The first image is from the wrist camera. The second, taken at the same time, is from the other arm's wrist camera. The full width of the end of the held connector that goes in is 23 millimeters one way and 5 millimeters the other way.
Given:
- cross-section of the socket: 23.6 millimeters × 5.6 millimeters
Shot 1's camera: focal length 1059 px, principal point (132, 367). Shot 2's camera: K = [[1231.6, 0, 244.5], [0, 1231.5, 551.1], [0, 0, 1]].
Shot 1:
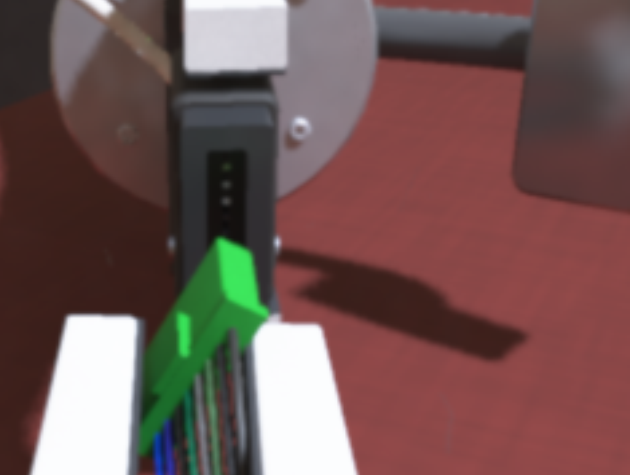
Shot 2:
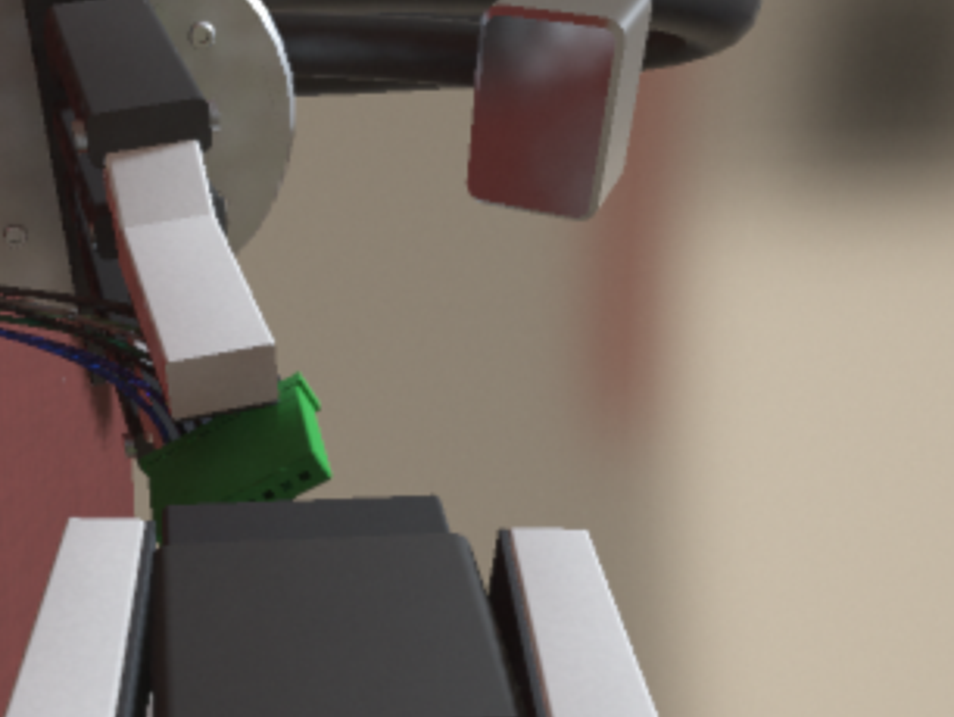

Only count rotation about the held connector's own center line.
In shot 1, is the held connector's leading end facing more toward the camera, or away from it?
away

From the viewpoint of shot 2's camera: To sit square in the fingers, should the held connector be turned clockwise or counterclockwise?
clockwise
